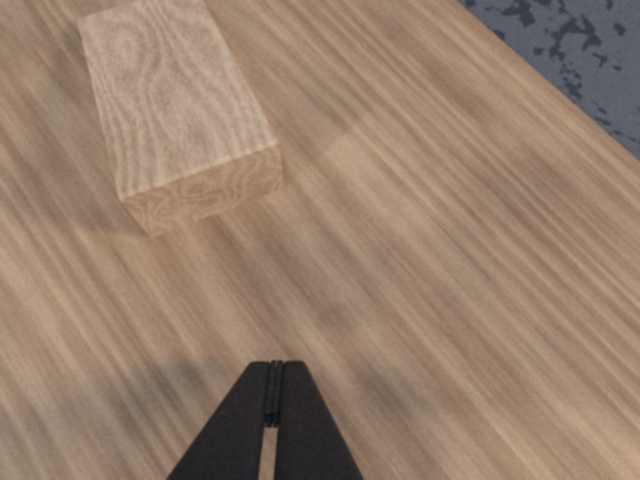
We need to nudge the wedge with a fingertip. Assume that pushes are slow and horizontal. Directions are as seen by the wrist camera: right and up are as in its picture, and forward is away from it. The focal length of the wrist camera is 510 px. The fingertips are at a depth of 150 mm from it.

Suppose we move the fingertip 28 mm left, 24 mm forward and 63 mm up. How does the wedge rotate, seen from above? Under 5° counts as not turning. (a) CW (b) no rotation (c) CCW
b
